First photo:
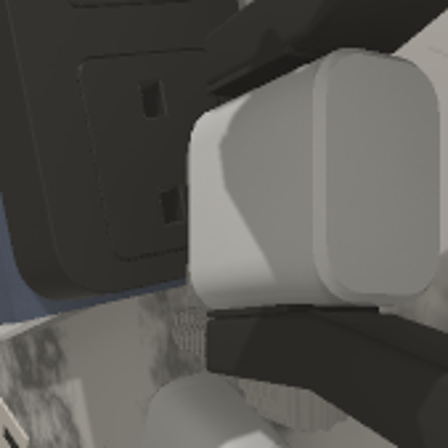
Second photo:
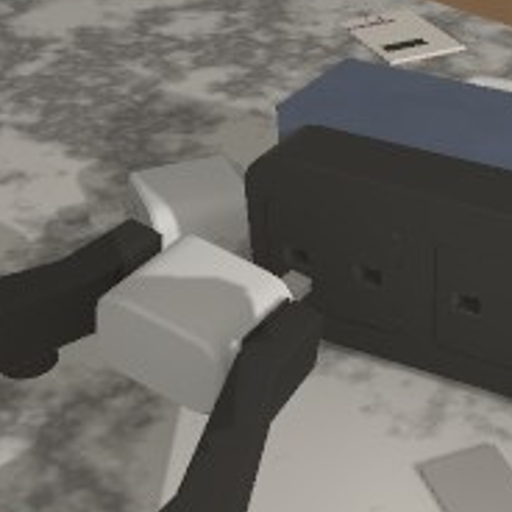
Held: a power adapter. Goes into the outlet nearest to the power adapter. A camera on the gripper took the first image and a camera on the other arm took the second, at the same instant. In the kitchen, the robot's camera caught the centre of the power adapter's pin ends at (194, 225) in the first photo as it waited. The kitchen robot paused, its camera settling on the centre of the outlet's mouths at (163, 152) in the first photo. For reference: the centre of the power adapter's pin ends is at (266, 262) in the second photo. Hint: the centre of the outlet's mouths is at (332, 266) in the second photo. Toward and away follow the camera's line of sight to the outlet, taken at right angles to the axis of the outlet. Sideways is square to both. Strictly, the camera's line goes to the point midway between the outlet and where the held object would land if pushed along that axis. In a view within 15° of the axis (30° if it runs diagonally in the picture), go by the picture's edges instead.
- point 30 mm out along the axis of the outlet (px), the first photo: (257, 111)
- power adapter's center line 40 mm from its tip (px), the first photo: (344, 186)
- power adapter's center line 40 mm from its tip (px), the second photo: (175, 340)
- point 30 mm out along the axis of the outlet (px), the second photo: (271, 324)
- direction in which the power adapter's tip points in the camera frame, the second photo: [0.43, -0.54, 0.73]
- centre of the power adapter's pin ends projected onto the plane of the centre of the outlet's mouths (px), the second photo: (280, 250)
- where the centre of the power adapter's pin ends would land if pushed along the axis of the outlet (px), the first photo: (175, 230)
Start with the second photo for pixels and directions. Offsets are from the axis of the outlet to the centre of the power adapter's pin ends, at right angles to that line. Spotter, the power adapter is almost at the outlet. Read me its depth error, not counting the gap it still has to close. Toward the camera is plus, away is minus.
-10.4 mm
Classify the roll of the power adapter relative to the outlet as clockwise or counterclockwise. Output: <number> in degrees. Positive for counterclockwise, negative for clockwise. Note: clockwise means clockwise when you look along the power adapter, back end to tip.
-12.5
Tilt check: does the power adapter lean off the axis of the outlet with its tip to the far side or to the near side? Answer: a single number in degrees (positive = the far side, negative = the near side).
0.0
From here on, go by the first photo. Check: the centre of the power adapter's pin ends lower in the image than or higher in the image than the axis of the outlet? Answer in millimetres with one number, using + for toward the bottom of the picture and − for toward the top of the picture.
16.0
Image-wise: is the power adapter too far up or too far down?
Too far down
